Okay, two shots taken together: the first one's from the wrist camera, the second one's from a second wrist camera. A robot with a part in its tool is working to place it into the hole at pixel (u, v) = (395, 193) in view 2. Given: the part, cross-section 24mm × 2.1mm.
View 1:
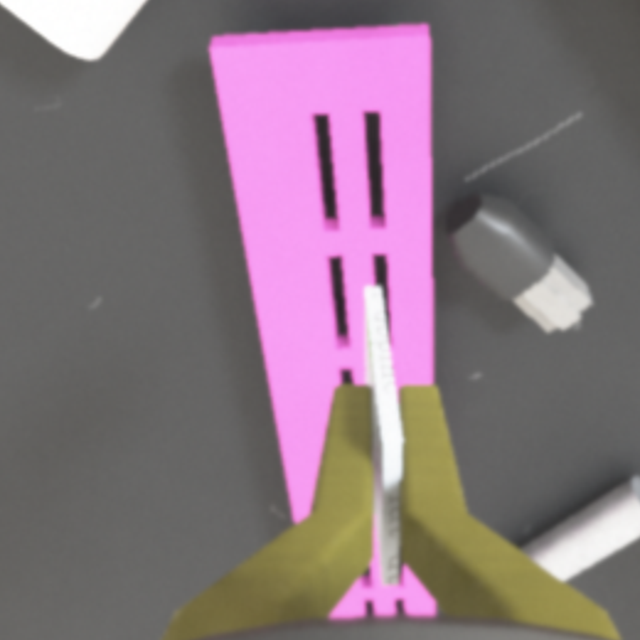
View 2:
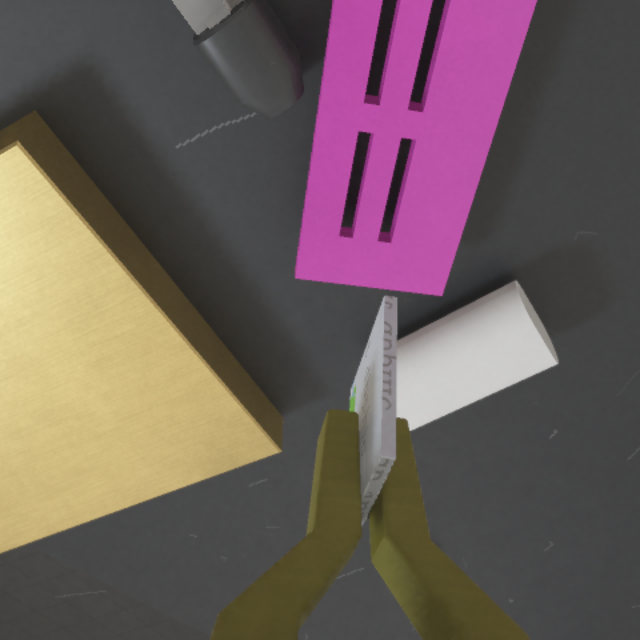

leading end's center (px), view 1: (372, 357)
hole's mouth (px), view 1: (326, 175)
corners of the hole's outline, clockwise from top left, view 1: (311, 113), (329, 112), (340, 230), (323, 231)
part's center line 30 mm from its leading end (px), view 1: (389, 506)
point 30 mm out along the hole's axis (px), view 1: (321, 271)
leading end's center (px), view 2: (372, 346)
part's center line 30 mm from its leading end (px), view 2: (367, 492)
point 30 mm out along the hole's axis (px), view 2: (408, 271)
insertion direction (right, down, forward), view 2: [-0.03, -0.73, 0.68]
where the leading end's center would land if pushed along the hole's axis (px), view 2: (358, 191)
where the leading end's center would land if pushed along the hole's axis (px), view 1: (370, 168)
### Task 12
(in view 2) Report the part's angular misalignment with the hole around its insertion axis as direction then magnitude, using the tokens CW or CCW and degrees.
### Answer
CW 3
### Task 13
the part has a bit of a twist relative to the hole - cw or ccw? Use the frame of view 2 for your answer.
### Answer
cw
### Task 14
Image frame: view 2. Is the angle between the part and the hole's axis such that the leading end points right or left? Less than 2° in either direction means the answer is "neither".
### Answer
right
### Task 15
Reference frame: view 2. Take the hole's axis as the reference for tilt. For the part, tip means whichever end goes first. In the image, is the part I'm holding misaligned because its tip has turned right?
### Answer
Yes
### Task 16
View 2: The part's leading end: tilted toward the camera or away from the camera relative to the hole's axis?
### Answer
toward
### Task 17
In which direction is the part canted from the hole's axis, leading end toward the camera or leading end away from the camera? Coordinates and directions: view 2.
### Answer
toward
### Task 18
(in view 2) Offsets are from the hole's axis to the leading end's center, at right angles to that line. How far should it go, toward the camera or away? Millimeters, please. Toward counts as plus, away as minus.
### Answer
-1.7 mm
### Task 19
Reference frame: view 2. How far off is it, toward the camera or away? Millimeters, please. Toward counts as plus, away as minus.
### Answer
+1.7 mm
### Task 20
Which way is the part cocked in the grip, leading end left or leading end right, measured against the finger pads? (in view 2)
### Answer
right
